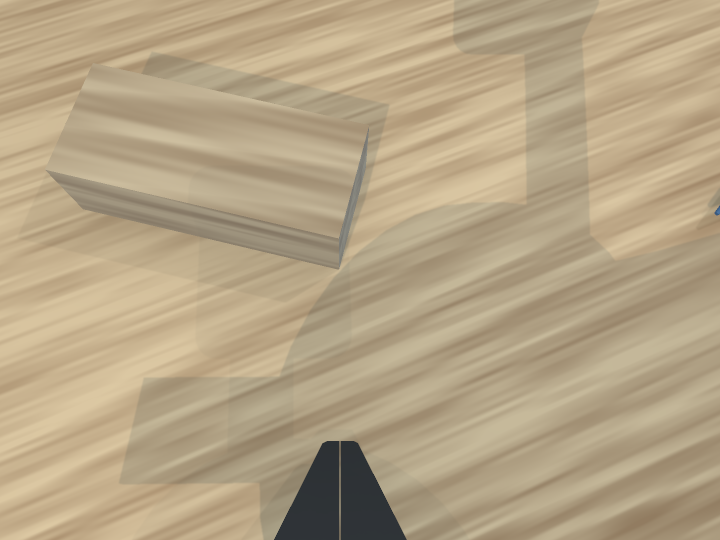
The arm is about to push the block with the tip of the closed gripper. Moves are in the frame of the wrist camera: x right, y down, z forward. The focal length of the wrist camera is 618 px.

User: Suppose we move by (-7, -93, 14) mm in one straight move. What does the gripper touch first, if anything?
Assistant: The block

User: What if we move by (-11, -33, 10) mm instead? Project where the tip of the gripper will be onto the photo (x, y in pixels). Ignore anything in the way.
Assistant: (292, 293)

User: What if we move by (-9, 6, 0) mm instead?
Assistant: (297, 474)

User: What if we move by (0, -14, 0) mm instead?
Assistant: (340, 384)
